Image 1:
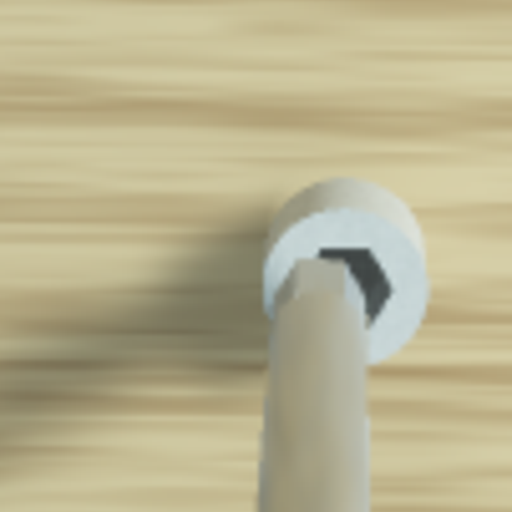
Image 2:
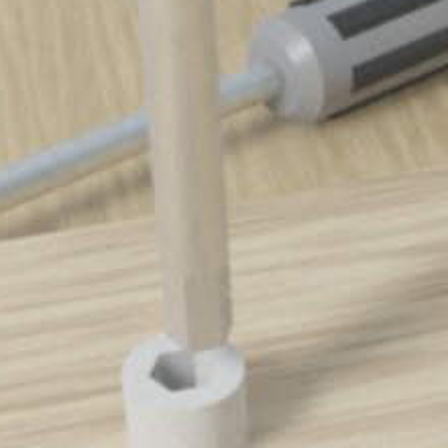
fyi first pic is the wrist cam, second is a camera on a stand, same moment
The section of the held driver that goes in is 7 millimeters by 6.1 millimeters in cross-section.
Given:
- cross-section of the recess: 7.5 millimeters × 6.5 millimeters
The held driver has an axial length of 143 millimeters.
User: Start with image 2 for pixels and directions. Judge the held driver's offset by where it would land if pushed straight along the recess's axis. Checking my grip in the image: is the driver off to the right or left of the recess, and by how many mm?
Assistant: Right, 2.1 mm
